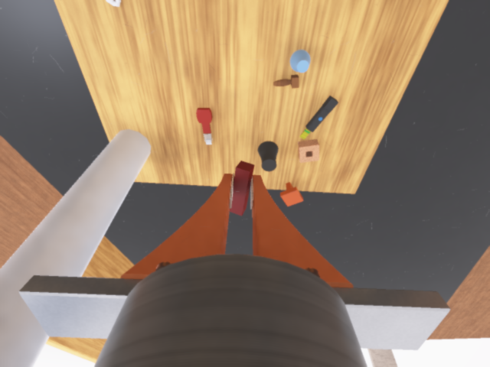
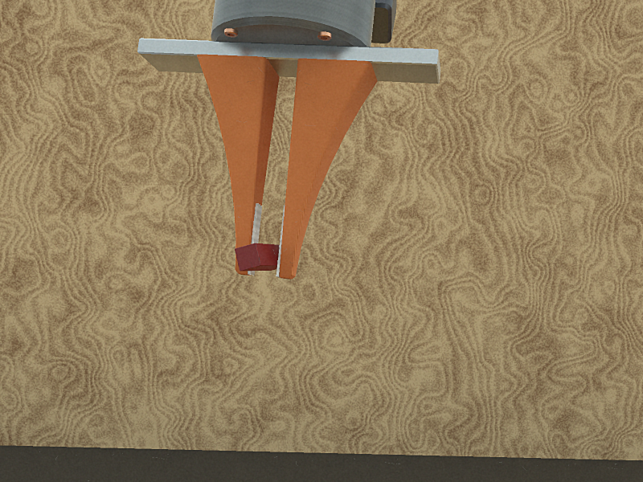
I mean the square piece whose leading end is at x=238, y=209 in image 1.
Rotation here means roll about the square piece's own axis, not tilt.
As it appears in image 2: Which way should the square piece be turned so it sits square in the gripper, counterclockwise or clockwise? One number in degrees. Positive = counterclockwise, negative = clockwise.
-19

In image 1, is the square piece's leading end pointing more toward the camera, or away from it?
Away

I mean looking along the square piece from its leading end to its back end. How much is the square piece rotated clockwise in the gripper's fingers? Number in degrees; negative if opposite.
-19
